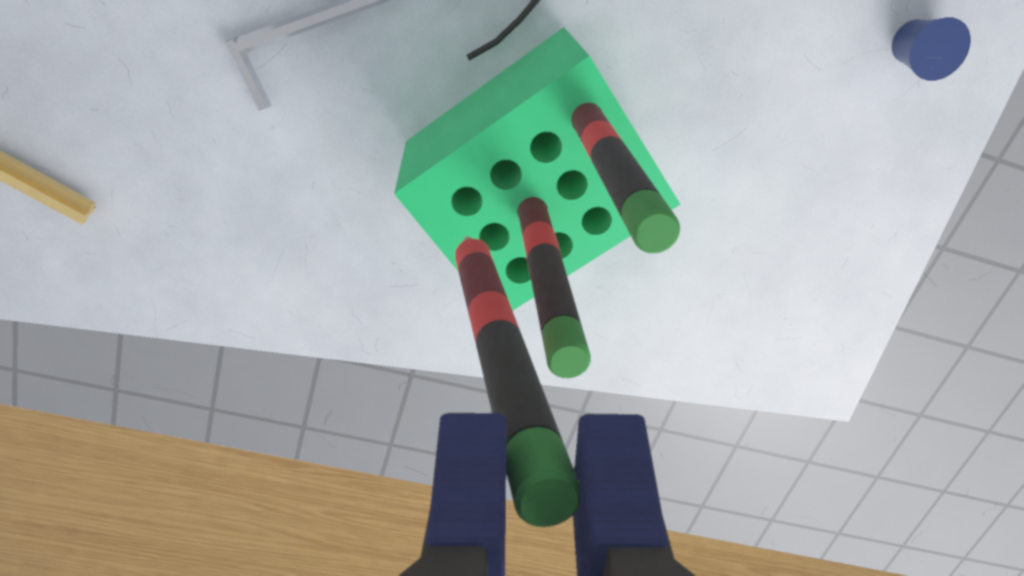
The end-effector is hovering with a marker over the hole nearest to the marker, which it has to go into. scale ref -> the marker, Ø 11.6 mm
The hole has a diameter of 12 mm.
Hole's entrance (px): [466, 201]
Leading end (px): [466, 237]
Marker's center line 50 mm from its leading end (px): [482, 288]
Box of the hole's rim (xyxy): [451, 186, 482, 216]
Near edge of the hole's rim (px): [466, 186]
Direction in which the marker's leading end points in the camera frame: [-0.15, -0.37, 0.92]
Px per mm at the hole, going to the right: 2.6
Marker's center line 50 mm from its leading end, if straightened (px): [468, 305]
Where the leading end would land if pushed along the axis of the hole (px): [466, 211]
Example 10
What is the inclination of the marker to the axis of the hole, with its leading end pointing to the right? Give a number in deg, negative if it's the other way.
-5
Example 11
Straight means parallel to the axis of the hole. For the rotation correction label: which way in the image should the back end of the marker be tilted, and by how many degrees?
Left, 5°
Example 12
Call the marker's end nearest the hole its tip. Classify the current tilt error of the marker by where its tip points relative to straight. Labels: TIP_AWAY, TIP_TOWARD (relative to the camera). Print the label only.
TIP_AWAY
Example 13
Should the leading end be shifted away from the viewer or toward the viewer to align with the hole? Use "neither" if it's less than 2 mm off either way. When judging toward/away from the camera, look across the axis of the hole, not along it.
Toward
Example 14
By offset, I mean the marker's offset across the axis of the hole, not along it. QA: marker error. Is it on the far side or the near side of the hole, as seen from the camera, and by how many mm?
Far side, 3.9 mm
